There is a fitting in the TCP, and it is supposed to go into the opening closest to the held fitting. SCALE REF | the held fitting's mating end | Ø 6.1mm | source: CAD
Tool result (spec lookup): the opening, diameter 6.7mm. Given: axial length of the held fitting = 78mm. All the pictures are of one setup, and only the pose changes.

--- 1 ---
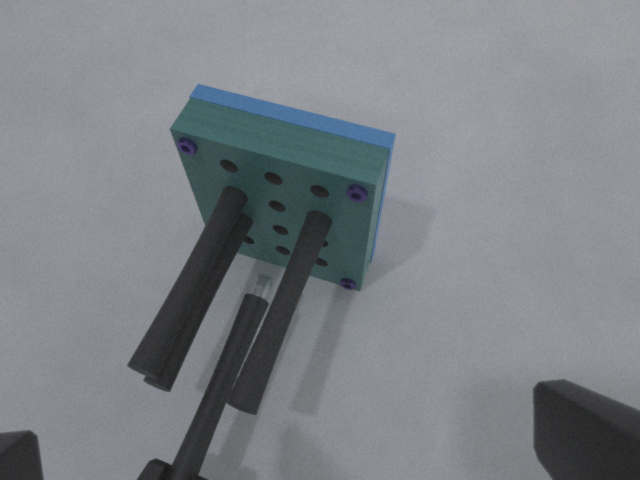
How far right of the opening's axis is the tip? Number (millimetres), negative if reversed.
2.5
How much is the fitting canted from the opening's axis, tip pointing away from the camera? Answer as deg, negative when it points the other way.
-2
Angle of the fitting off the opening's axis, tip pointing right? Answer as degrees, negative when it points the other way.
-1

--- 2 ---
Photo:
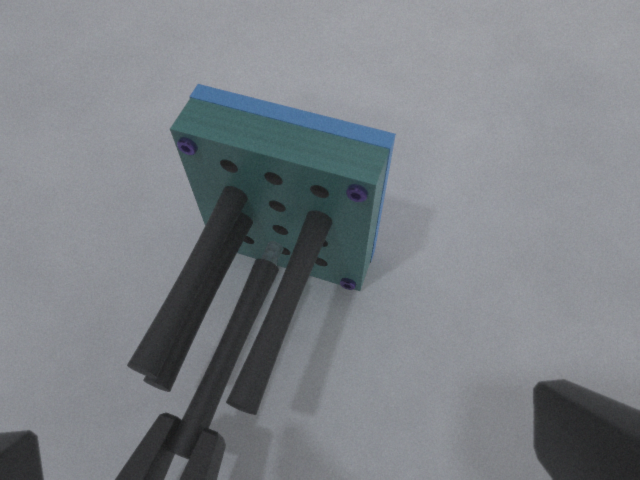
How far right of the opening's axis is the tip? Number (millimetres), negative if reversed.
1.0
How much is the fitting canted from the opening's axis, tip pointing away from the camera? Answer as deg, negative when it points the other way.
0
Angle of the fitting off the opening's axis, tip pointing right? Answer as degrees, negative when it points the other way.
0

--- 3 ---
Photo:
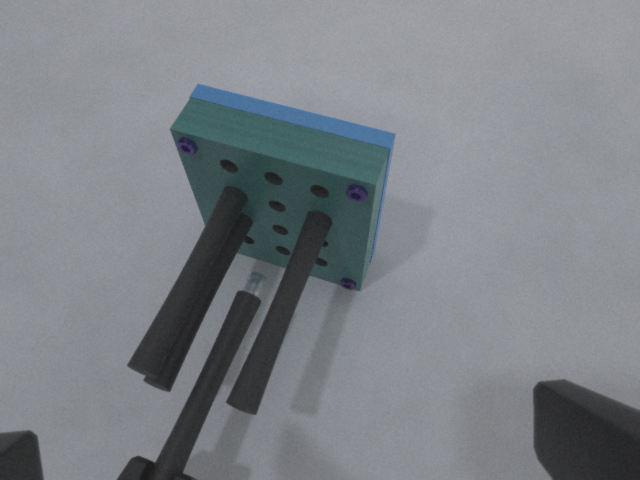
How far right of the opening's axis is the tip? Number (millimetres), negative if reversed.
0.0
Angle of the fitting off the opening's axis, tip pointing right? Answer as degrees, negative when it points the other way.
1

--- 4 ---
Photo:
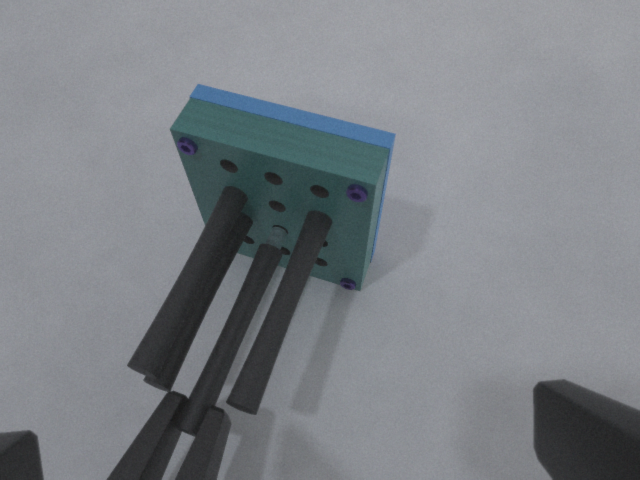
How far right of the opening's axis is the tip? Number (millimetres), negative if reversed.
0.0
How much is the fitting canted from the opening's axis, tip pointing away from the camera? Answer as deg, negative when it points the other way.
0
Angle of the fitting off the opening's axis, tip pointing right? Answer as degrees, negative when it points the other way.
0

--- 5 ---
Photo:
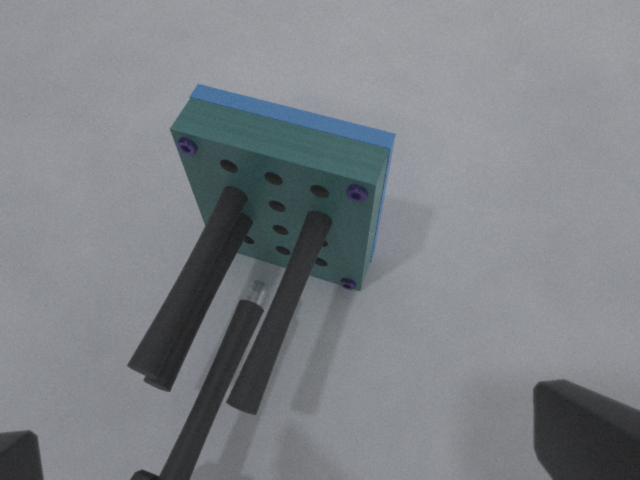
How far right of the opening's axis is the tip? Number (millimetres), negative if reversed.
1.9
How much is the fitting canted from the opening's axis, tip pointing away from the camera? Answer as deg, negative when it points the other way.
1
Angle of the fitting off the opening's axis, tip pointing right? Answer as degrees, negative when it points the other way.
0

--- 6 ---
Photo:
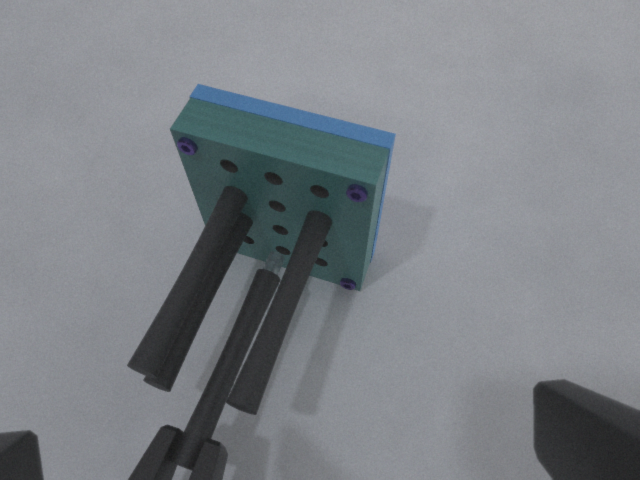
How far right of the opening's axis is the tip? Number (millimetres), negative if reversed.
3.0
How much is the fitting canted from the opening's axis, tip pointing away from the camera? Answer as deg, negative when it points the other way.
0
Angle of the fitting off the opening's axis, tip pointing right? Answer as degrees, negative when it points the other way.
0
